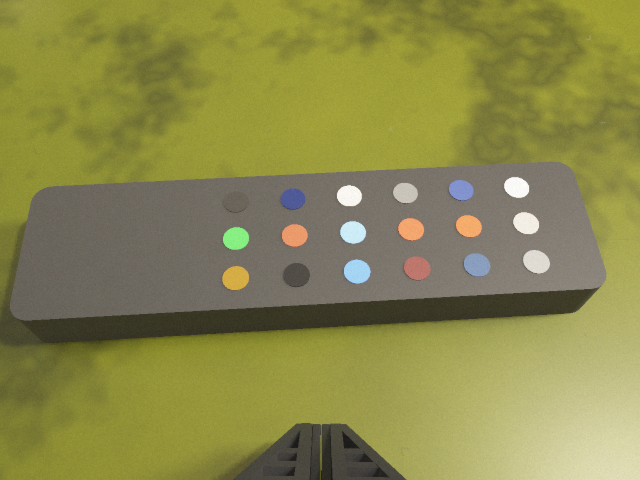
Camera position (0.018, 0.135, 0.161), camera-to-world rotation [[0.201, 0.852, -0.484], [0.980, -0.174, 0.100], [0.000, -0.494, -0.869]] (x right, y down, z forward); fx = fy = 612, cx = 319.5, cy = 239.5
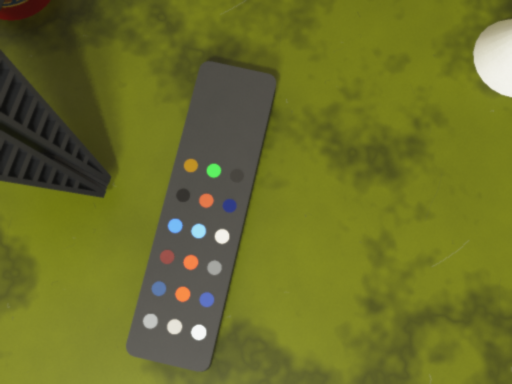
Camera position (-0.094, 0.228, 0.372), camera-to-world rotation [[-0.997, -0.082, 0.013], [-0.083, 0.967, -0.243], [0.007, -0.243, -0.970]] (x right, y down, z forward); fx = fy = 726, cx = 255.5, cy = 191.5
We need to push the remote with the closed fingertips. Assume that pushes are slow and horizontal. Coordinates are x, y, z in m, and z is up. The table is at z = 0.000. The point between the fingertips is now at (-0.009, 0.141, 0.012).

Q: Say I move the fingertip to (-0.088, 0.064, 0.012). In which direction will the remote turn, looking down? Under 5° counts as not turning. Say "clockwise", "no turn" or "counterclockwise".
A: clockwise
